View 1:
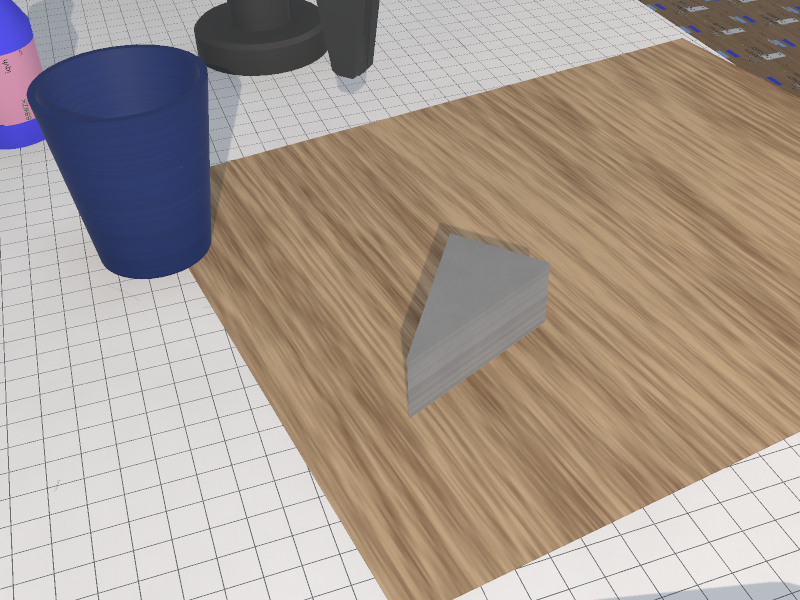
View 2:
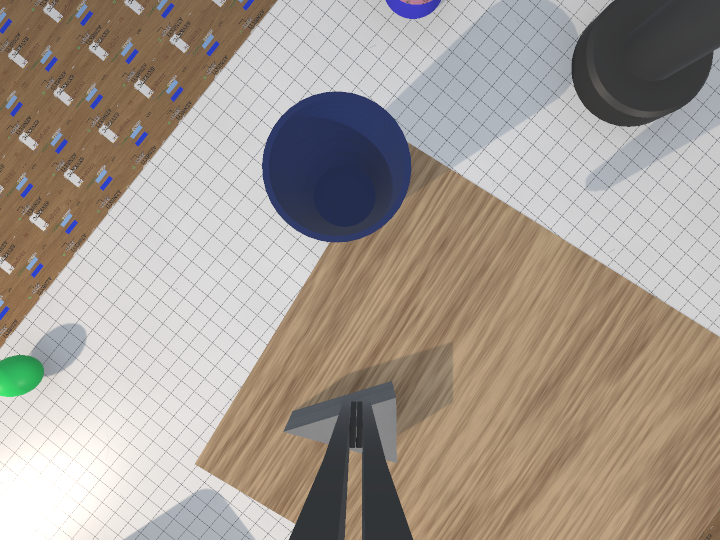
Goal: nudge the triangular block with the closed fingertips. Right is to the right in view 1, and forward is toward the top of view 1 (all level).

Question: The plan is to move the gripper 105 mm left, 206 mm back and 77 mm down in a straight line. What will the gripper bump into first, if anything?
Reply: Nothing
